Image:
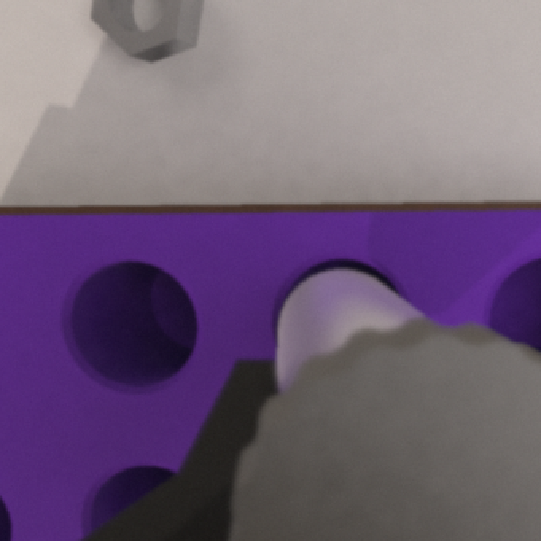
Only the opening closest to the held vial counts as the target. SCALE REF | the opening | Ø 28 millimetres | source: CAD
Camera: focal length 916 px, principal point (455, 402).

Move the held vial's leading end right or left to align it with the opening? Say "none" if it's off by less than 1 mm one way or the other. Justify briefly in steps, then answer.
Leading end at (342, 332), opening at (342, 323)
Gap along the axis ≈ 11.5 mm
Pushed straight in, it lands at (348, 325)
Its miss has a component of 5.8 px right
Scale that way ≈ 4.56 px/mm
Offset = 5.8 / 4.56 = 1.3 mm
Answer: Left
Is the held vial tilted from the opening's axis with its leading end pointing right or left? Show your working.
Leading end at (342, 332)
50 mm back along its center line: (362, 374)
If it were straight, that would be at (302, 375)
The difference has a component of 59.8 px right
At about 6.49 px/mm, that's 59.8 / 6.49 = 9.2 mm
Its tail end leans asin(9.2 / 50) = 11° that way, so its leading end points left
Answer: Left
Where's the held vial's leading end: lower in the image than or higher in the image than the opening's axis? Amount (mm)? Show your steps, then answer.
Leading end at (342, 332), opening at (342, 323)
Gap along the axis ≈ 11.5 mm
Pushed straight in, it lands at (348, 325)
Its miss has a component of 2.1 px down in the image
Scale that way ≈ 4.54 px/mm
Offset = 2.1 / 4.54 = 0.5 mm
Answer: 0.5 mm lower
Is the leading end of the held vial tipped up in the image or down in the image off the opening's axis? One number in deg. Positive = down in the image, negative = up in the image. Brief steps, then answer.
Leading end at (342, 332)
50 mm back along its center line: (362, 374)
If it were straight, that would be at (302, 375)
The difference has a component of 0.4 px down in the image
At about 6.39 px/mm, that's 0.4 / 6.39 = 0.1 mm
Its tail end leans asin(0.1 / 50) = 0° that way
Answer: 0
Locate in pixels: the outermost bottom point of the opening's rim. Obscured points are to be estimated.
(344, 385)
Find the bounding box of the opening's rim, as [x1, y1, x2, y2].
[279, 259, 406, 385]
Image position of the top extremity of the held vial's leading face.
(340, 275)
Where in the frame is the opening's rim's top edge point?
(341, 258)
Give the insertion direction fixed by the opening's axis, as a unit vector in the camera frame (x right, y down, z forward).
[0.00, -0.21, 0.98]
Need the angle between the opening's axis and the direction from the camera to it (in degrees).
10
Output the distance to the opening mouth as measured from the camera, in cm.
20.3 cm
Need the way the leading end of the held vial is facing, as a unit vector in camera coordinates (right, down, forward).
[-0.18, -0.20, 0.96]
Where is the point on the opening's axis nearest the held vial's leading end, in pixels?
(335, 330)
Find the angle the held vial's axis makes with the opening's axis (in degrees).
11
